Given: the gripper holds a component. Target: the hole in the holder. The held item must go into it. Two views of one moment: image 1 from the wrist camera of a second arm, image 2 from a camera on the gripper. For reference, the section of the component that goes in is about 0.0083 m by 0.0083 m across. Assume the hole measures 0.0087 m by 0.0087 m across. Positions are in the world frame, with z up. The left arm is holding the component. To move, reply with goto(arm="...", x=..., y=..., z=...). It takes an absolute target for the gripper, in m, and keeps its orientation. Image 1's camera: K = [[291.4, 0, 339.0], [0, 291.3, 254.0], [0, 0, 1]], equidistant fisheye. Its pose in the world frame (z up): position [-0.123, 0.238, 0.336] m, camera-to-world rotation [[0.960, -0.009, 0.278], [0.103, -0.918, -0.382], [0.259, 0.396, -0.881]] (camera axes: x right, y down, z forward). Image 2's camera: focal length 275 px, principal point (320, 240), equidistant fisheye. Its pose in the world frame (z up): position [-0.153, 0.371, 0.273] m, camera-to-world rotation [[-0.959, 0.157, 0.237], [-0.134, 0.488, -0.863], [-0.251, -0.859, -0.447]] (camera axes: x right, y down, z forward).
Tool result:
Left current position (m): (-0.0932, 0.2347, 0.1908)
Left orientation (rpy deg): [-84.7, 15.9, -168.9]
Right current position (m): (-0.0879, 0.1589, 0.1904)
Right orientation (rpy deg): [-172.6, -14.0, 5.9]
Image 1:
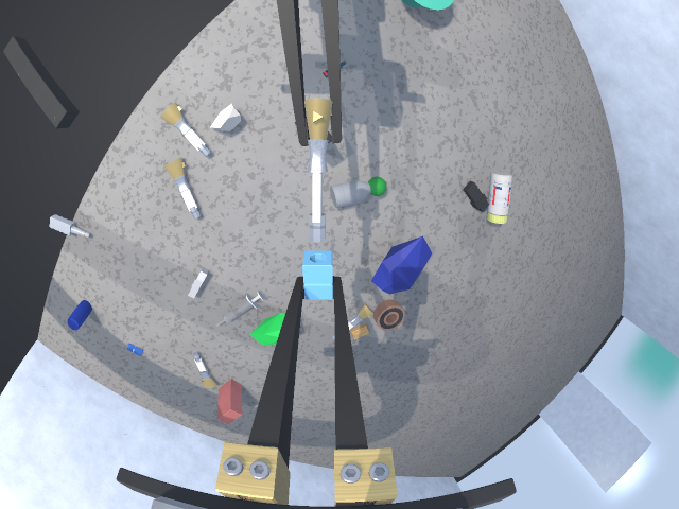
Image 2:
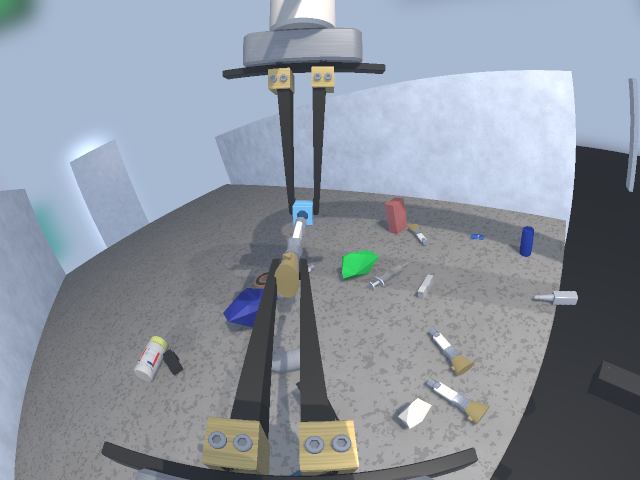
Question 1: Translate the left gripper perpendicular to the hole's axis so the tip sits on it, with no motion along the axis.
goto(arm="left", x=-0.0935, y=0.2345, z=0.1922)
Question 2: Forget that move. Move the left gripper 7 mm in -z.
goto(arm="left", x=-0.0932, y=0.2347, z=0.1838)
